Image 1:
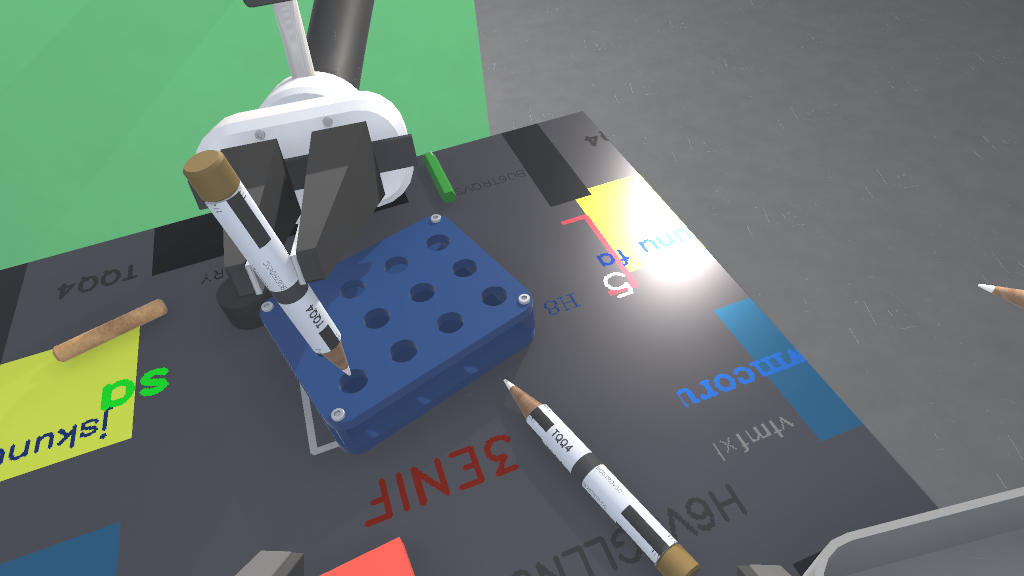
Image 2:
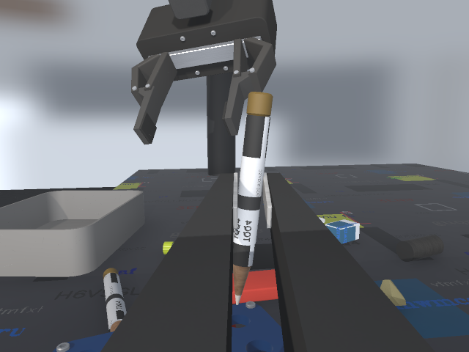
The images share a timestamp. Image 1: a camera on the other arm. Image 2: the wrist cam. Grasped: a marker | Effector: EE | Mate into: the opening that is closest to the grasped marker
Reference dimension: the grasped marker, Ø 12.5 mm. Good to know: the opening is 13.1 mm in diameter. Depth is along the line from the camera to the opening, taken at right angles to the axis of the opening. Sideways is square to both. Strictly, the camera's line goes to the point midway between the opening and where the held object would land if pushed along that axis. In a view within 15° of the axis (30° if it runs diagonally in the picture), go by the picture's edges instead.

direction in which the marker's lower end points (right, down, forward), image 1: [0.19, 0.65, 0.73]
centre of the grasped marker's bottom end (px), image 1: (349, 374)
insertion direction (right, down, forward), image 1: [0.08, 0.68, 0.73]
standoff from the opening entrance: 8 mm

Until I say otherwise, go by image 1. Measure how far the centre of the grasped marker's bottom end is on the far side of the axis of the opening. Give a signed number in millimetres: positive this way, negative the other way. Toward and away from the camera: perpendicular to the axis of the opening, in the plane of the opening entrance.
-3

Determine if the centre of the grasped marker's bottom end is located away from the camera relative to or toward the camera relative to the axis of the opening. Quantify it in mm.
toward, 3 mm
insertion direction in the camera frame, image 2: [0.01, 0.99, 0.15]
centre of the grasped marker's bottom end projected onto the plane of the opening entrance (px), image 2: (237, 318)
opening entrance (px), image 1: (353, 381)
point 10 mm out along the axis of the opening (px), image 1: (347, 367)
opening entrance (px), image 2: (238, 321)
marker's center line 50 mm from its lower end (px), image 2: (247, 216)
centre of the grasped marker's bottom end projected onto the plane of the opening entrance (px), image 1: (354, 385)
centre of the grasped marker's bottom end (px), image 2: (237, 304)

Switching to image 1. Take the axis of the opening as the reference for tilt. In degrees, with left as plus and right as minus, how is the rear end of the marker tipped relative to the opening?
+6°

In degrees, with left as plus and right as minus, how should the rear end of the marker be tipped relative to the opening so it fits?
-6°
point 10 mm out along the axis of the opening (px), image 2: (238, 304)

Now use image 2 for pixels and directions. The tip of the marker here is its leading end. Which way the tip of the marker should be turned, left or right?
It should be turned to the right.

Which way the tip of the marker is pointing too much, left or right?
It points too much to the left.
